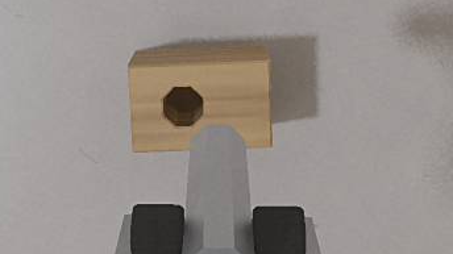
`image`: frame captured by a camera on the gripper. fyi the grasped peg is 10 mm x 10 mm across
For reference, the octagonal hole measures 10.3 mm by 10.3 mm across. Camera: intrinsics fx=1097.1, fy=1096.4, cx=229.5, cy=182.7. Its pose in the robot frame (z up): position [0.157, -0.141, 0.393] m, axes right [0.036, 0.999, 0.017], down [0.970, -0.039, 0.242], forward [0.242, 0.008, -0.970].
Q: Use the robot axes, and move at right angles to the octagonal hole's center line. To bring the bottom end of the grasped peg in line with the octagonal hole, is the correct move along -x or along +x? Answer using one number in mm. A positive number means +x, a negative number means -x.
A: 5.9

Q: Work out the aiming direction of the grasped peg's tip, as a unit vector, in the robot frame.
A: [-0.10, 0.01, -0.99]

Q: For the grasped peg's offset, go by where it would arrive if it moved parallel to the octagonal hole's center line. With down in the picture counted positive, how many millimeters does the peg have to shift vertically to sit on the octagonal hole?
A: 6.2 mm

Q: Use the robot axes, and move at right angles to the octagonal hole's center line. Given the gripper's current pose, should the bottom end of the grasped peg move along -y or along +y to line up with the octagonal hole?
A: -y

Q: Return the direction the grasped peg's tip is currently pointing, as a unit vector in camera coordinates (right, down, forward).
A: [-0.01, -0.34, 0.94]

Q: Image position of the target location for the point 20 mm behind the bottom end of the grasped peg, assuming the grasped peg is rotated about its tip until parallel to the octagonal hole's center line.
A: [218, 176]

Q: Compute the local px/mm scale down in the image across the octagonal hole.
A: 3.8

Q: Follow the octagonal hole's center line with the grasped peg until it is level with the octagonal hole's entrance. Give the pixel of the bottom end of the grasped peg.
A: [215, 82]

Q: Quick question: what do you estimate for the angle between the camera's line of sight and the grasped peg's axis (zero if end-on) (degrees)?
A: 18

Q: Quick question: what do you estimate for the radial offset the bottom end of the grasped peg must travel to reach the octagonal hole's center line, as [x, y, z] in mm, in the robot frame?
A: [5.9, -8.6, 0.0]

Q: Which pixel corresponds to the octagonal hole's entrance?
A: [183, 106]

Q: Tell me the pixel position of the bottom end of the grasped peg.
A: [217, 150]

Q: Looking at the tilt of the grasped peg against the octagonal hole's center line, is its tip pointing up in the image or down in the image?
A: up

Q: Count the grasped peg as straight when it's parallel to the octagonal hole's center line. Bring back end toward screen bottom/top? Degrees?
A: Toward screen top, 6°

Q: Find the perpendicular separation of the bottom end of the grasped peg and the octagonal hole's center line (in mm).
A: 10.4
